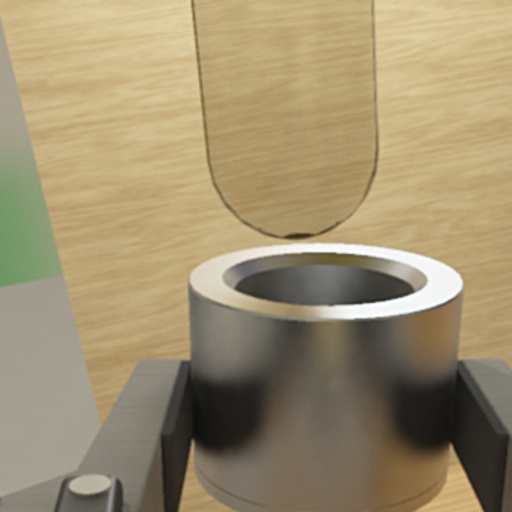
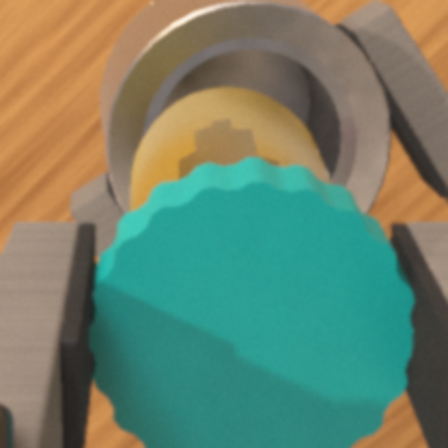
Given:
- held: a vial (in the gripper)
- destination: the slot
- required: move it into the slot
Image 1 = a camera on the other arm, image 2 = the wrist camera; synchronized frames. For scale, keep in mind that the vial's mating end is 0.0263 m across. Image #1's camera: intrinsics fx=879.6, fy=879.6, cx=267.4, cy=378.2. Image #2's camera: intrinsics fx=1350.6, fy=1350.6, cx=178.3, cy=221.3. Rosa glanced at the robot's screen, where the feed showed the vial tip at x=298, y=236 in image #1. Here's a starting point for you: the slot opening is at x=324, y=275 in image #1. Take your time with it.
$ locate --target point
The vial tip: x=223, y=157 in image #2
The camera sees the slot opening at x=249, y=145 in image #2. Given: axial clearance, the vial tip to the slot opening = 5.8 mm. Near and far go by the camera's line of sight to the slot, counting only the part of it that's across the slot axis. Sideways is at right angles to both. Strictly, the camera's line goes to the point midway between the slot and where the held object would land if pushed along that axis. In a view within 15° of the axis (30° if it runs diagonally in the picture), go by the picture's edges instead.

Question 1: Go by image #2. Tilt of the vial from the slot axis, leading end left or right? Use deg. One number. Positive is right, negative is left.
5
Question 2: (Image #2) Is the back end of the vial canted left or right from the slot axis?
left
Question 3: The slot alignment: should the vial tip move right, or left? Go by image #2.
right
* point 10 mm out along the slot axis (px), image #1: x=326, y=212
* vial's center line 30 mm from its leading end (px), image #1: x=284, y=32
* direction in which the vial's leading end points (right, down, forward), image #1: [0.08, 0.93, 0.37]
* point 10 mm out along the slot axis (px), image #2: x=259, y=161
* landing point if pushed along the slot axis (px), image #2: x=218, y=148
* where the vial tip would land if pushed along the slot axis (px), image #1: x=297, y=272
